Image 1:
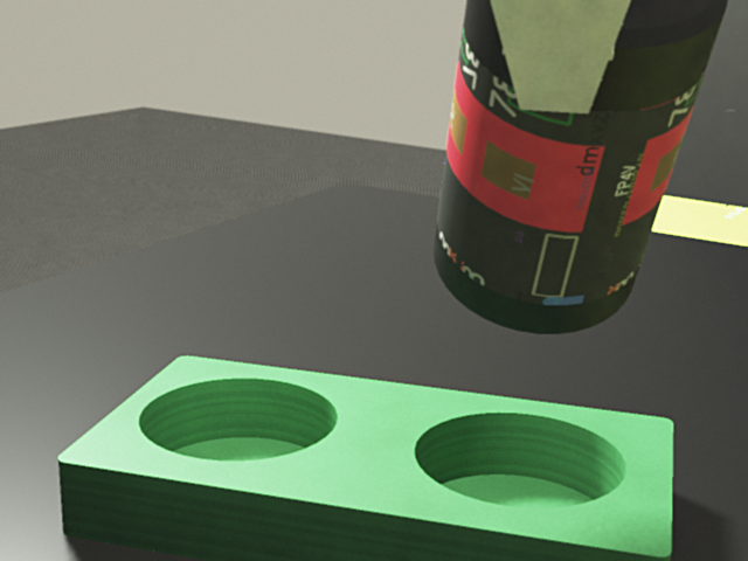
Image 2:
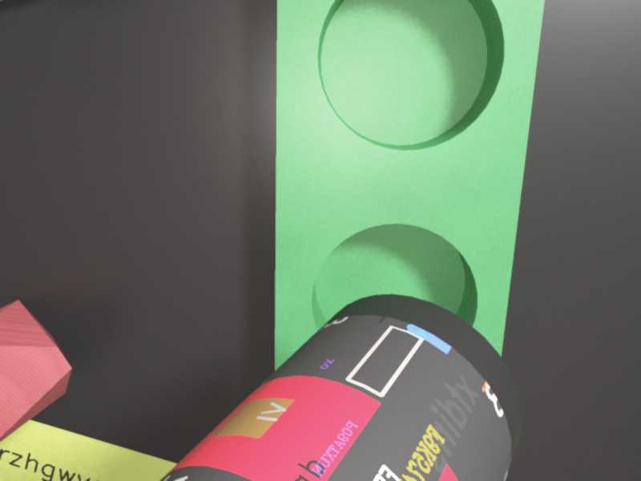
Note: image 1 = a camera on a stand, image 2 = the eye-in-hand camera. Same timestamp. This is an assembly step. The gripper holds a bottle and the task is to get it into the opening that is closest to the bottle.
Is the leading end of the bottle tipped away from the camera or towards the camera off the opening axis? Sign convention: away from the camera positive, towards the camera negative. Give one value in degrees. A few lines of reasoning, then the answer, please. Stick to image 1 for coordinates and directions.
If it were straight, the bottle would be seen about 74° from end-on
It's seen about 45° from end-on
Its tail end leans 74 - 45 = 29° towards the camera, so its leading end points away from the camera
Final answer: 29
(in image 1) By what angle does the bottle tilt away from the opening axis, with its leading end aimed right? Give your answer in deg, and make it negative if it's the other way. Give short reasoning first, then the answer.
Leading end at (532, 264)
30 mm back along its center line: (557, 153)
If it were straight, that would be at (543, 120)
The difference has a component of 16.6 px right
At about 5.19 px/mm, that's 16.6 / 5.19 = 3.2 mm
Its tail end leans asin(3.2 / 30) = 6° that way, so its leading end points left
Final answer: -6
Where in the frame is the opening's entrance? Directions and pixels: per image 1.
(519, 455)
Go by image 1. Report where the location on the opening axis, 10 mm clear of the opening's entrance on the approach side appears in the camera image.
(522, 414)
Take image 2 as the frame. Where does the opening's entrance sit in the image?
(393, 304)
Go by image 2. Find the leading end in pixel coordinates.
(414, 384)
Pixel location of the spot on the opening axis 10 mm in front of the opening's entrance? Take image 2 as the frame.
(397, 318)
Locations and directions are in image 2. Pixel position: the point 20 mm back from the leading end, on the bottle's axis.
(371, 451)
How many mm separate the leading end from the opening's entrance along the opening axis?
44.1 mm
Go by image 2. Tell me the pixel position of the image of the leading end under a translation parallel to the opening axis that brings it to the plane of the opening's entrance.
(394, 303)
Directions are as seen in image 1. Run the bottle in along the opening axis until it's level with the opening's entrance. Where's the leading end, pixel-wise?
(517, 455)
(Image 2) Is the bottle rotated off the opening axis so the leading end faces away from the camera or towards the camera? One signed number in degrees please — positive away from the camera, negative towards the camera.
-1
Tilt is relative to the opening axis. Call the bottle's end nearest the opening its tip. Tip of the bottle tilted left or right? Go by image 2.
Right
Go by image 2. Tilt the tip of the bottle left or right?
Left
